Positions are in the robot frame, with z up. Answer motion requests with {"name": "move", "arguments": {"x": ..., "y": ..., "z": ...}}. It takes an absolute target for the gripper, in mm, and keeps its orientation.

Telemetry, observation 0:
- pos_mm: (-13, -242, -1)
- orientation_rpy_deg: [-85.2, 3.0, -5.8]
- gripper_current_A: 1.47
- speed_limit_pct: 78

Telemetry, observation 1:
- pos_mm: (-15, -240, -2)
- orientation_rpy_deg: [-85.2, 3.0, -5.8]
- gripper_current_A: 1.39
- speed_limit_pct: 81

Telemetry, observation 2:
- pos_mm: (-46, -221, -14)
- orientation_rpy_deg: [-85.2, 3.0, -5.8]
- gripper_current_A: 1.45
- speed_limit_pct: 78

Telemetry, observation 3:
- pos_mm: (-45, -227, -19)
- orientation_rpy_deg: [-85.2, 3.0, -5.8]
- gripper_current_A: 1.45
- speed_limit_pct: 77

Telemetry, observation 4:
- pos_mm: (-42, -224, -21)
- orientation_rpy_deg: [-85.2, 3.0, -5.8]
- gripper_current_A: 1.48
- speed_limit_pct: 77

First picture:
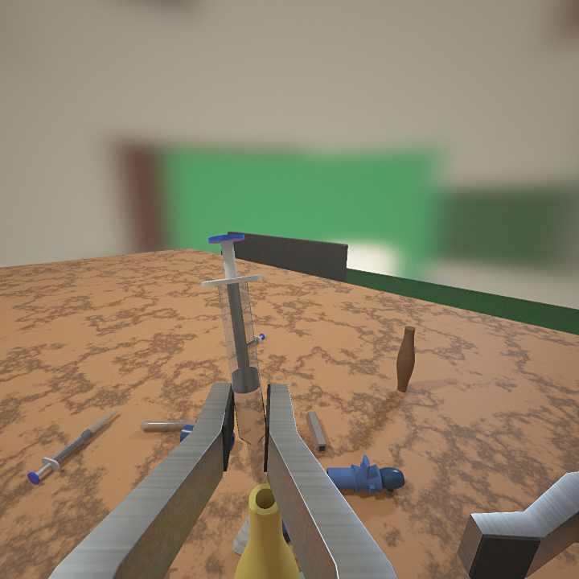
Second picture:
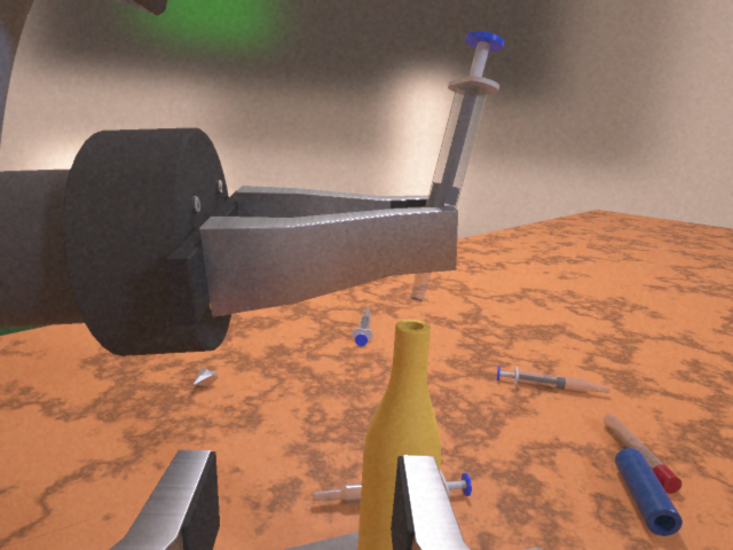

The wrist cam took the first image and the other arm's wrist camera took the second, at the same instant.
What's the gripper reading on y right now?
-224 mm

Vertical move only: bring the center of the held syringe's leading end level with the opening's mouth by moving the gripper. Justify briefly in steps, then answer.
Now at (-42, -224, -21)
Move by (0, 0, -9)
x: -42 + 0 = -42
y: -224 + 0 = -224
z: -21 - 9 = -30
Final answer: {"name": "move", "arguments": {"x": -42, "y": -224, "z": -30}}

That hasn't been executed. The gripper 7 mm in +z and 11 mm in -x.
{"name": "move", "arguments": {"x": -53, "y": -224, "z": -14}}

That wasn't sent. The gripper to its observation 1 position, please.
{"name": "move", "arguments": {"x": -15, "y": -240, "z": -2}}
